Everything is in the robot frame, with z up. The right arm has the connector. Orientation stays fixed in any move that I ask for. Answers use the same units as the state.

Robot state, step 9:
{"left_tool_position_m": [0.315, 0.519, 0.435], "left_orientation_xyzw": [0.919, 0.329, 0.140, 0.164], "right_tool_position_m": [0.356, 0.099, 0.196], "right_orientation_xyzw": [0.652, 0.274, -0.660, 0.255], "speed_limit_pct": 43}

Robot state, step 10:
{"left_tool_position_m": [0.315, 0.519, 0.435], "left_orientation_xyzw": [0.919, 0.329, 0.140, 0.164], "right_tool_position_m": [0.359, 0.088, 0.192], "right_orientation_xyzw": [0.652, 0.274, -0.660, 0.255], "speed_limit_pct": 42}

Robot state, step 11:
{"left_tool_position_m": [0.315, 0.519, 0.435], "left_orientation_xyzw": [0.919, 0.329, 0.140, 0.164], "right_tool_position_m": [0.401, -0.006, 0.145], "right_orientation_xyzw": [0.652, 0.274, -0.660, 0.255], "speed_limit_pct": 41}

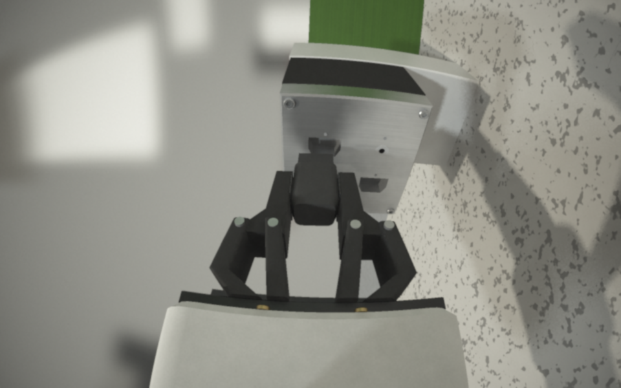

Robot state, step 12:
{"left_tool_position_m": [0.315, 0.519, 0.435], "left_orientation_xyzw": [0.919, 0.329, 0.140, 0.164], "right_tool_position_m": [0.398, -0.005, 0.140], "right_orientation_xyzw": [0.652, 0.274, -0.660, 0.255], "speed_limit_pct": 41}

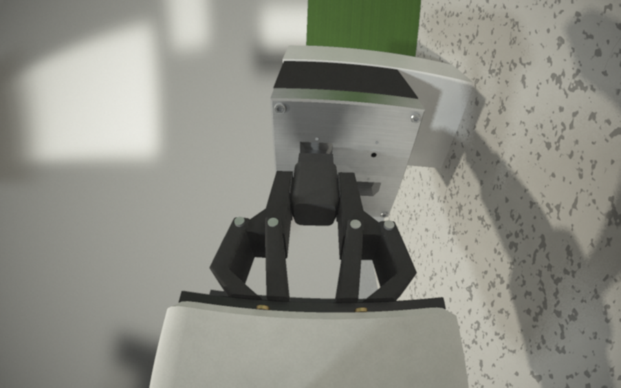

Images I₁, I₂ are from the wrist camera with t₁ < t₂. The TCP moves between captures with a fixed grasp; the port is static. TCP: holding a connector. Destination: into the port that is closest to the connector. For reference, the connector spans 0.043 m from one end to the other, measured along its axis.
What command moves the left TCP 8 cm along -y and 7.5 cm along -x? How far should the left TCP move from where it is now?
[-0.075, -0.080, 0.000]

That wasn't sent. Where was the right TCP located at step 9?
[0.356, 0.099, 0.196]
